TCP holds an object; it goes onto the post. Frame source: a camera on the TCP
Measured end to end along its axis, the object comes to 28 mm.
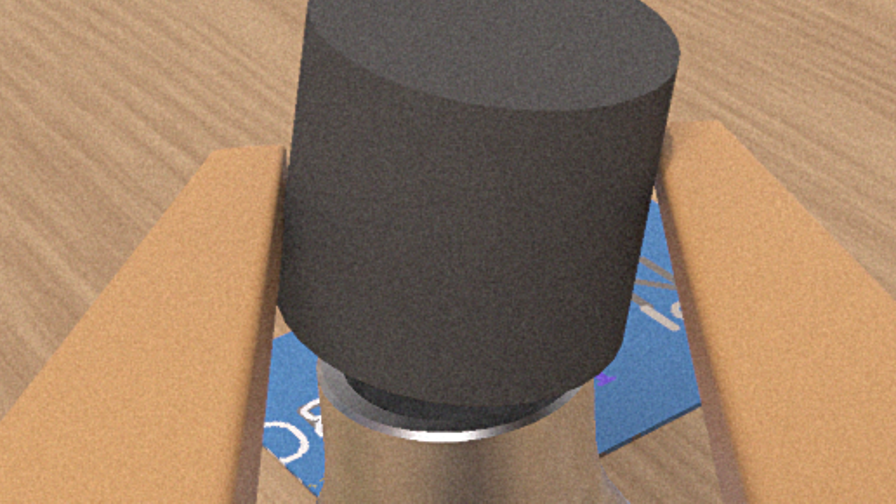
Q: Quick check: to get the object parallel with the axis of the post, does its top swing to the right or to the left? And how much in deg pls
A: 11° left

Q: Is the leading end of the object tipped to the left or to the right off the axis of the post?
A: Left

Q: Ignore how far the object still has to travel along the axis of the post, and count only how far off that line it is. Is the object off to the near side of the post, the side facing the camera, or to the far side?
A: near

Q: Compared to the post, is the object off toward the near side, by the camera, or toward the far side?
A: Toward the near side, 4.0 mm.
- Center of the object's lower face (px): [451, 302]
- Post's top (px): [454, 351]
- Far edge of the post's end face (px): [450, 280]
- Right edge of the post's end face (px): [586, 341]
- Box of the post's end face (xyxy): [321, 279, 587, 432]
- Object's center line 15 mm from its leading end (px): [473, 158]
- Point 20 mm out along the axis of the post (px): [443, 166]
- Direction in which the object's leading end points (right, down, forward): [-0.15, 0.91, 0.39]
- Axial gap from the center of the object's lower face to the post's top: 8.0 mm
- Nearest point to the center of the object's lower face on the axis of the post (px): [450, 279]
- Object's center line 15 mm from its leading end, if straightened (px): [442, 158]
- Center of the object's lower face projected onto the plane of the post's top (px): [455, 375]
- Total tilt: 11°
